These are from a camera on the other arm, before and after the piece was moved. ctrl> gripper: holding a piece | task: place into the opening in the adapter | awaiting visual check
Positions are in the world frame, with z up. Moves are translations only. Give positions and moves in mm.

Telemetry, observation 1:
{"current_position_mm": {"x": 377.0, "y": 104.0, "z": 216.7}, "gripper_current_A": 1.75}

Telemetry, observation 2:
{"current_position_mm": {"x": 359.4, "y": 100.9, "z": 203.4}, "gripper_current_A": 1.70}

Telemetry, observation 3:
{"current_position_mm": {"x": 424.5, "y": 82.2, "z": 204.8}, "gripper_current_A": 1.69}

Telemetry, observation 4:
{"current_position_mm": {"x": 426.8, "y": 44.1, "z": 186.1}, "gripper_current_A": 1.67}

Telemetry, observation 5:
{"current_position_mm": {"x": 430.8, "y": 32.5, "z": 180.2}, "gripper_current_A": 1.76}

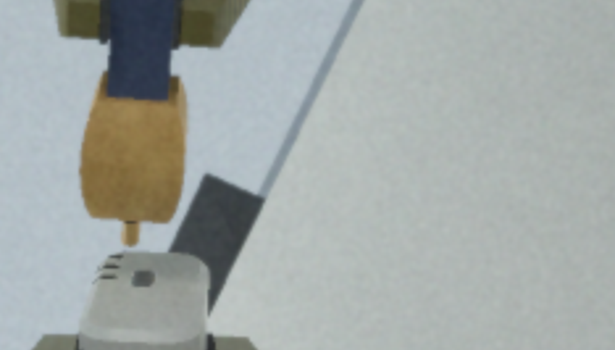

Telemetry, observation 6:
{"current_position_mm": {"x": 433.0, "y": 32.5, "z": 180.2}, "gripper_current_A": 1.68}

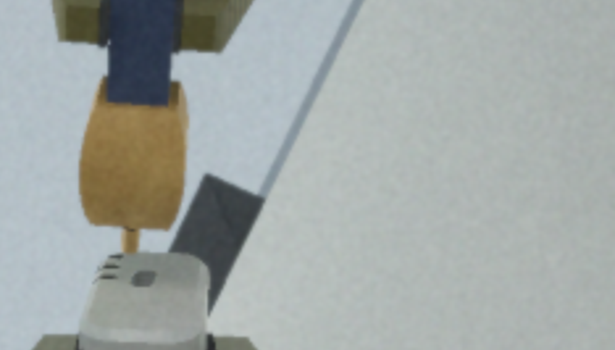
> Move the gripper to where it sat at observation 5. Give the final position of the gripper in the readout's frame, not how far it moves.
{"x": 430.8, "y": 32.5, "z": 180.2}
